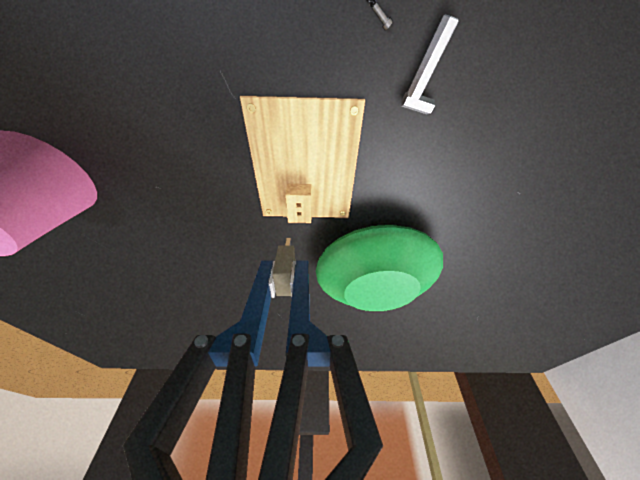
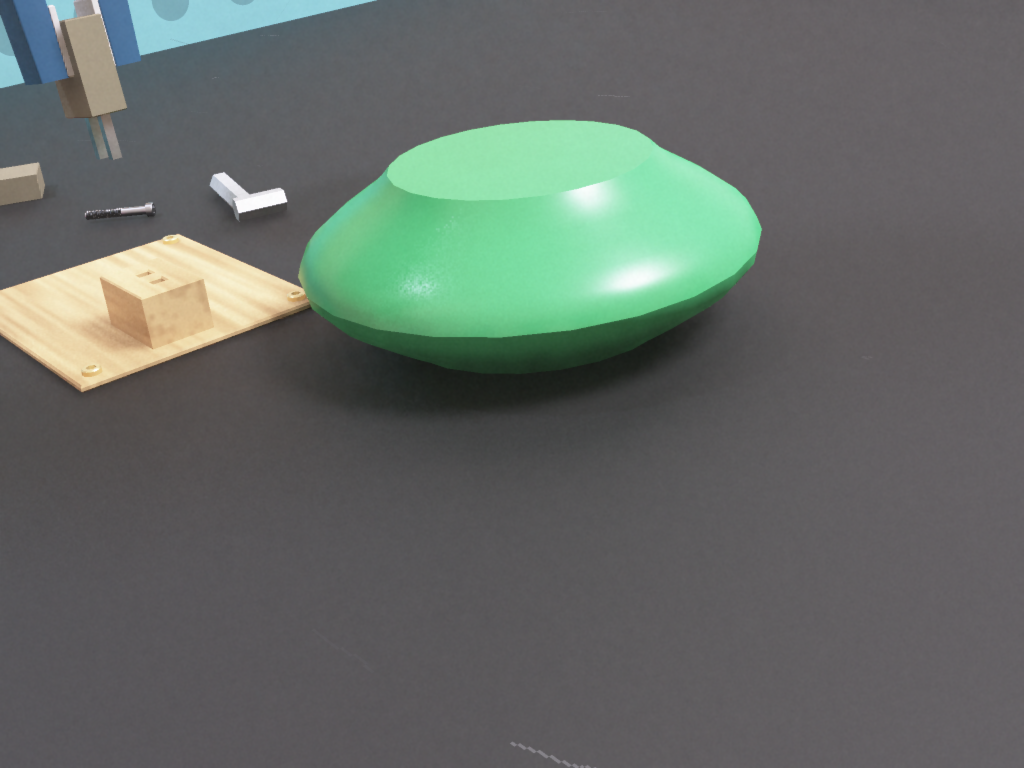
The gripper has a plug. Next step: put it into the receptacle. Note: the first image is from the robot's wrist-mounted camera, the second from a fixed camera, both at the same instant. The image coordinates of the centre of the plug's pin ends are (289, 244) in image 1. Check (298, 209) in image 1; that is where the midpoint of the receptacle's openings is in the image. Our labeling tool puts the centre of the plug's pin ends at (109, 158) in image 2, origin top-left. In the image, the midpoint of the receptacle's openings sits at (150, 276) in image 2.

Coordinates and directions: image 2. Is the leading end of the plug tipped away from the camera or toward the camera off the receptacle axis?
Toward
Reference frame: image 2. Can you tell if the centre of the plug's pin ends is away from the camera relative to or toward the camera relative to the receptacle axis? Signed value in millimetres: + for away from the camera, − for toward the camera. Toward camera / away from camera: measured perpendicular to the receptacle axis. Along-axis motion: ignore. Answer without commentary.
-2.6
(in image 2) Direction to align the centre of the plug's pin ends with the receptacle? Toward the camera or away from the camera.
Away
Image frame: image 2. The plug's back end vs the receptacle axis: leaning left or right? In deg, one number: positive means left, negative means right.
3
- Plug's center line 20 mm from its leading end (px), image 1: (285, 266)
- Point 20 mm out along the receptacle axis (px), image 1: (296, 228)
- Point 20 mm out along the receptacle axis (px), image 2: (133, 203)
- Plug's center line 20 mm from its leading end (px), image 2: (85, 77)
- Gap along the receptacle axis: 33.0 mm
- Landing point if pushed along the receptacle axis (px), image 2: (138, 282)
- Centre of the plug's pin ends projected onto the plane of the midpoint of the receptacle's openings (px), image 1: (293, 211)
